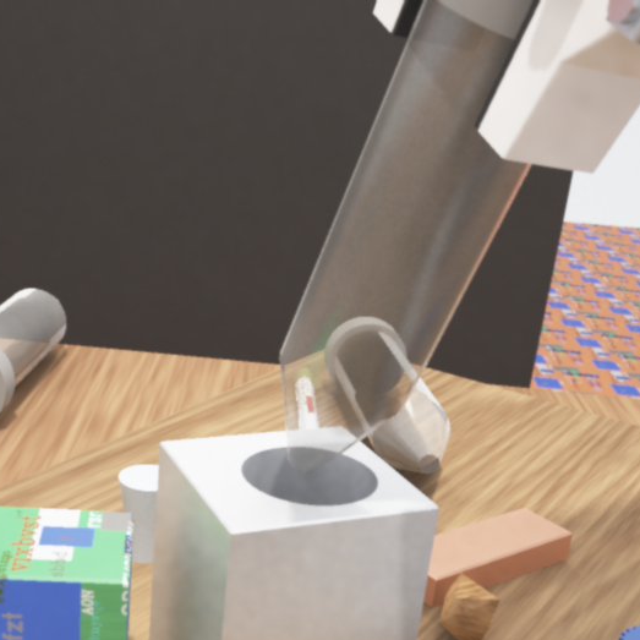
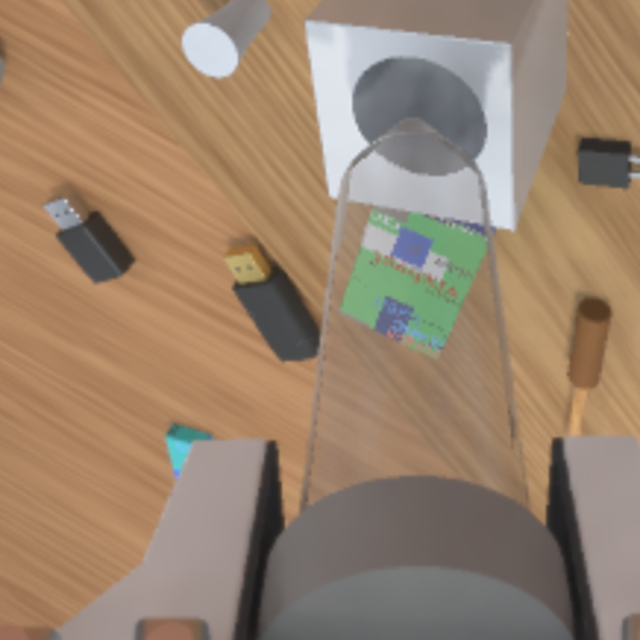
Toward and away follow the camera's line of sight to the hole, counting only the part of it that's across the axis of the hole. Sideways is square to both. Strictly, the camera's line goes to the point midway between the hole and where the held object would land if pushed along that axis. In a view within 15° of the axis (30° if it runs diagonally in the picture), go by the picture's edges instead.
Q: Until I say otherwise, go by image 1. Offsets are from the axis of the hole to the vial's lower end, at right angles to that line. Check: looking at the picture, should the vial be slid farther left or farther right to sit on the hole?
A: Farther right

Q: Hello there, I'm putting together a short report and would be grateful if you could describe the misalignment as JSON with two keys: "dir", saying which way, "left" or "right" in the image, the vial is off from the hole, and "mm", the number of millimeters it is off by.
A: {"dir": "left", "mm": 1.6}

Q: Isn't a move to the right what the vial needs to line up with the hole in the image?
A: Yes

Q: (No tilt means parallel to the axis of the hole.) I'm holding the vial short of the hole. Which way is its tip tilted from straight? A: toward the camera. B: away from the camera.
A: B

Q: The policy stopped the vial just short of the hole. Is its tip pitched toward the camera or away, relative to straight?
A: Its tip is pitched away from the camera.

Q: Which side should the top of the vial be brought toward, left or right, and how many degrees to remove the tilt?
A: Left, 14°
